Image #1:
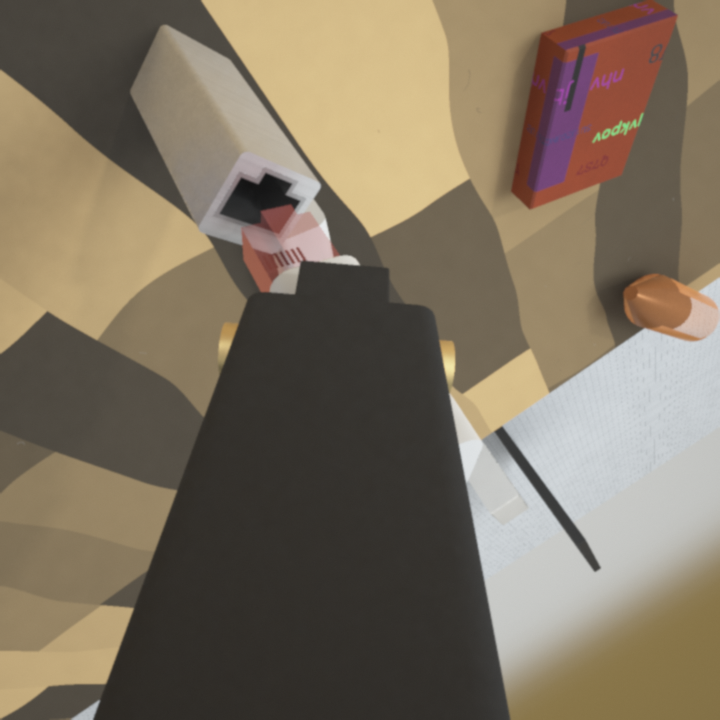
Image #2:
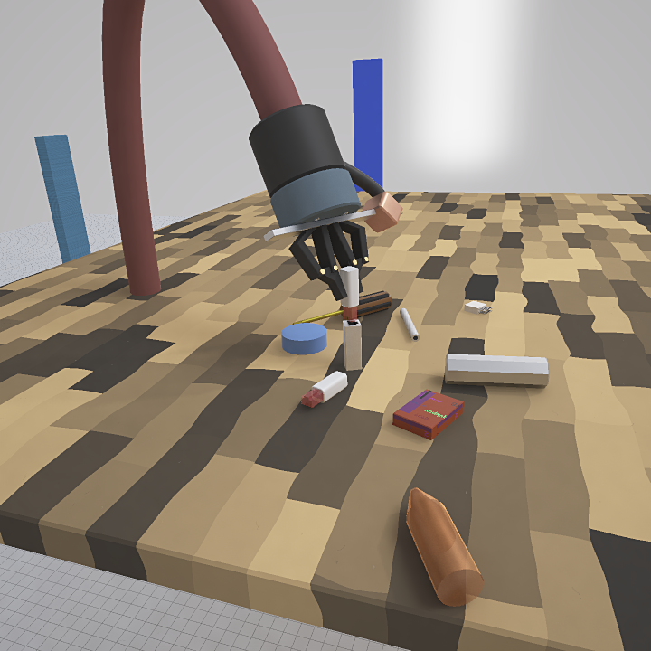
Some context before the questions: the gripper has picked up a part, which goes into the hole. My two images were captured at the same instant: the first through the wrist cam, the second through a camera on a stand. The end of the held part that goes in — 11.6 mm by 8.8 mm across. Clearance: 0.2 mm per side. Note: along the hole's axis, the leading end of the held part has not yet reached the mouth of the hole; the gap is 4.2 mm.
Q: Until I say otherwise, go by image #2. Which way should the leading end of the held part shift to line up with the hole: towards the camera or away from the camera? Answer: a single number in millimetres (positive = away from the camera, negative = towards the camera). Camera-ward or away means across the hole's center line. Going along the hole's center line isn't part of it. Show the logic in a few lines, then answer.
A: Image #2: tip at (350,319), hole at (351,323)
Image #1: tip at (276,234), hole at (261,207)
Let g be the gap along the axis, d the offset away from image #2's camera, and s the offset to the right in image #2
s ≈ -1.4 mm
In image #2 it looks 3.0 mm out along the axis: 0.93 g + 0.37 d = 3.0
In image #1 it looks 4.9 mm out along the axis: 0.65 g - 0.7 d - 0.3 s = 4.9
Solving: g = 4.2 mm, d = -2.5 mm
=> 2.5
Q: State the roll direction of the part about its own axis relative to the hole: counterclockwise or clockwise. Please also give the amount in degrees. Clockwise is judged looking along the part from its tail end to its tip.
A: 34° counterclockwise
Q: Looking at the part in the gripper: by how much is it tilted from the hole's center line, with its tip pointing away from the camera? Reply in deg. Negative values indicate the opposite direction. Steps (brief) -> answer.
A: If it were straight, the part would be seen about 68° from end-on
It's seen about 68° from end-on
Its tail end leans 68 - 68 = 0°
=> 0
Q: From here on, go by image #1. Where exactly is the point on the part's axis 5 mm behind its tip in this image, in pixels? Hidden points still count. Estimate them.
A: (287,253)
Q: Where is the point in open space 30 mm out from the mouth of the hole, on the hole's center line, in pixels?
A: (339,334)
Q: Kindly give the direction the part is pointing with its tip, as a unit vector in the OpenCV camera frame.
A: [-0.44, -0.71, 0.55]
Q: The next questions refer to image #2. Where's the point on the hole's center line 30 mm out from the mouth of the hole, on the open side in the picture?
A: (351,292)
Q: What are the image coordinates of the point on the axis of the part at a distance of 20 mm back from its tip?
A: (349,299)
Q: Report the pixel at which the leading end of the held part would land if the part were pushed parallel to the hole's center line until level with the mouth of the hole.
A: (350,324)
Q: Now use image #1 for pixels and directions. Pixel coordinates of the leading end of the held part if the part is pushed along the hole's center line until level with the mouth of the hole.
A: (266,219)
